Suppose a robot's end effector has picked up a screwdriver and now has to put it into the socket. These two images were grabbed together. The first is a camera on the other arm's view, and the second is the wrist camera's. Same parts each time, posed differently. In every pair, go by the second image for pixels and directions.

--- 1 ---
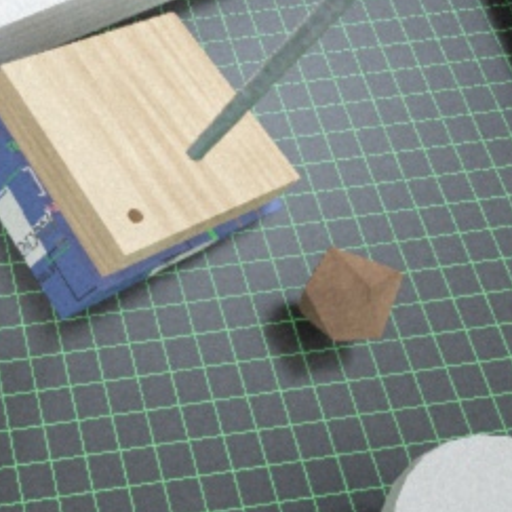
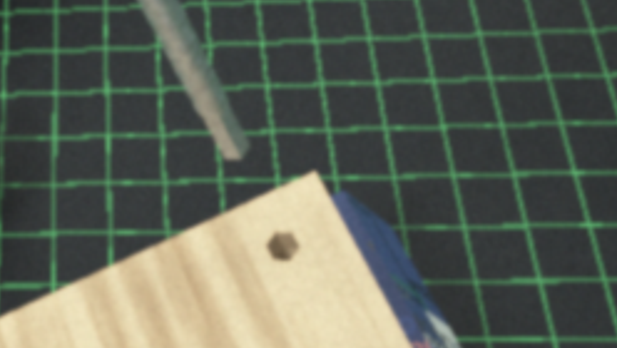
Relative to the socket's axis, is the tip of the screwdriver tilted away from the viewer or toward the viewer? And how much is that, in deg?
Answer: Away, 1°

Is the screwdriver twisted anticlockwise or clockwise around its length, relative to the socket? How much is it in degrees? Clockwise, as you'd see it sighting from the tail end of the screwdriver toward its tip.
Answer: Anticlockwise, 2°

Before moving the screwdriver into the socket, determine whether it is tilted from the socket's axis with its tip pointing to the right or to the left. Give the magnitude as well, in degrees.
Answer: Right, 1°
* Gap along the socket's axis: 24.8 mm

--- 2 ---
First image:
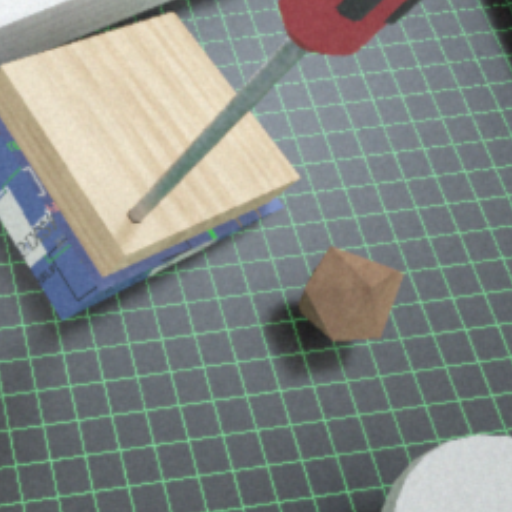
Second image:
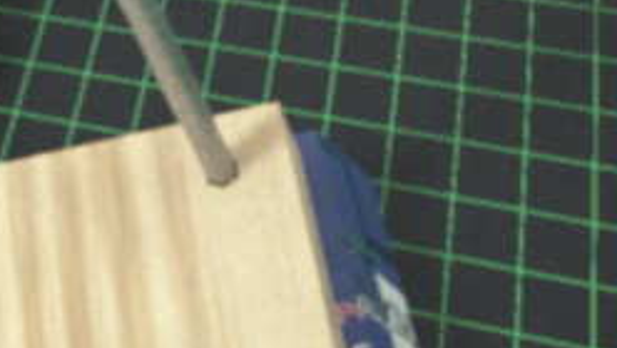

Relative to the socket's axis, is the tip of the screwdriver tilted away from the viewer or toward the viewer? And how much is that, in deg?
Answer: 0°

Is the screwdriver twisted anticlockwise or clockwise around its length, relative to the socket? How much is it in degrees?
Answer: 0°

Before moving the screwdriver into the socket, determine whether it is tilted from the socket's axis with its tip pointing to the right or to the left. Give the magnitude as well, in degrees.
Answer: 0°
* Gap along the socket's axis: 0.1 mm

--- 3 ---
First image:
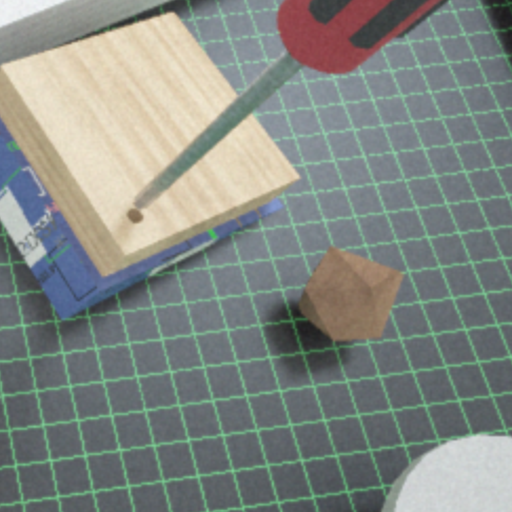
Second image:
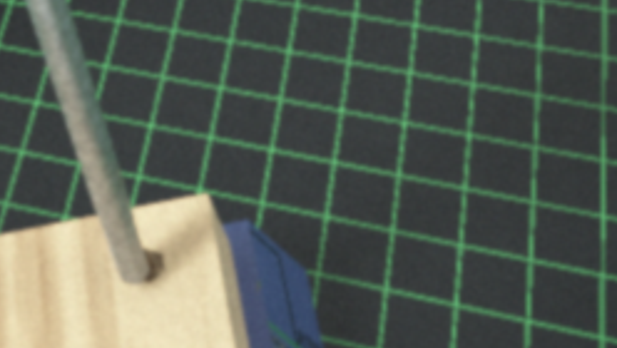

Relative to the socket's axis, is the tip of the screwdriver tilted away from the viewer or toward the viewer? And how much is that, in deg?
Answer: Toward, 2°

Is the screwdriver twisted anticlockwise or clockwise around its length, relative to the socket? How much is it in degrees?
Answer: Anticlockwise, 20°

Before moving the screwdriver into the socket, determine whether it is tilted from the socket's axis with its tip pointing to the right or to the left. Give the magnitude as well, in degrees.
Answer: Left, 6°
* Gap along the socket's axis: 2.2 mm
